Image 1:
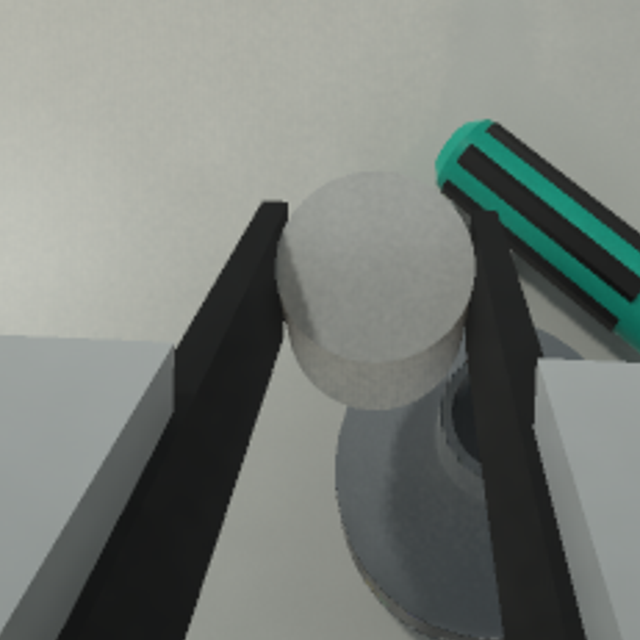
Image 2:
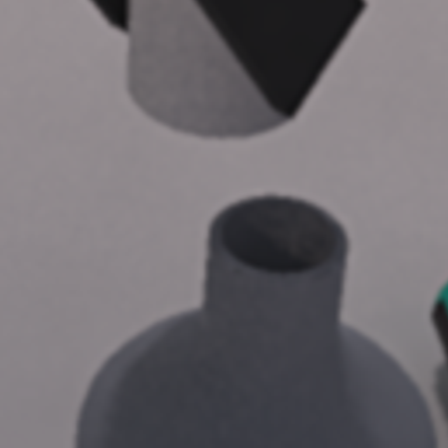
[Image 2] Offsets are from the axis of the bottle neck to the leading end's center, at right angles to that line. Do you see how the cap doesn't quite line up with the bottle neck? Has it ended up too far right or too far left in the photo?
It's ended up too far left.
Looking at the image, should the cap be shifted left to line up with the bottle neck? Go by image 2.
No
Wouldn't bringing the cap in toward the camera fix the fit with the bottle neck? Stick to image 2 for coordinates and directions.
Yes
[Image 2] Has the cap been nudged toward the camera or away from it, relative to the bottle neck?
Away from it
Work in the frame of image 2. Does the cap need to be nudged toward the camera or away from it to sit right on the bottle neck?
Toward it
